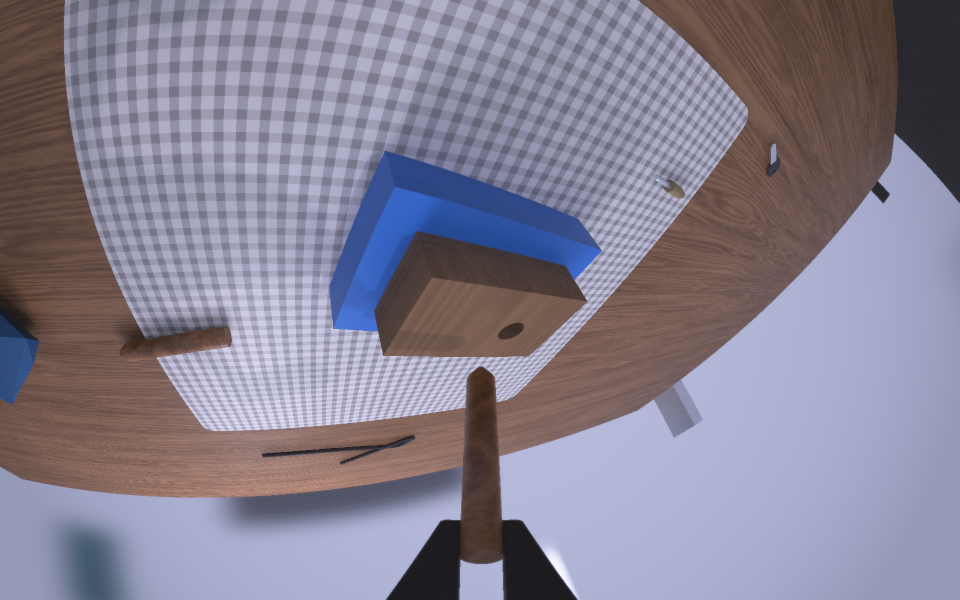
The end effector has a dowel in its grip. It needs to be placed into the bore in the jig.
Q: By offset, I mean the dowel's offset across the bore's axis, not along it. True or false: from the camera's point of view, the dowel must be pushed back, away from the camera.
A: True
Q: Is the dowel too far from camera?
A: No
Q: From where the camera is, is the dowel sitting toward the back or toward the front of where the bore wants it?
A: front
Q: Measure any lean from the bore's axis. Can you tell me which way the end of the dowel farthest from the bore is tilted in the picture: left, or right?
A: Left
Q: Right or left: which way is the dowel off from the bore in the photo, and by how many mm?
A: Left, 21.3 mm
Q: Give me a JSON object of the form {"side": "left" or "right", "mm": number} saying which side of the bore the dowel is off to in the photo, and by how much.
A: {"side": "left", "mm": 21.3}
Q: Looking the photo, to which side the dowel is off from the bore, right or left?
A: Left
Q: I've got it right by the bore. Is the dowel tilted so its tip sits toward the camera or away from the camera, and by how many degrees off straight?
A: Tip away from the camera, 31°
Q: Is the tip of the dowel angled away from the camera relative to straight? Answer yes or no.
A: yes
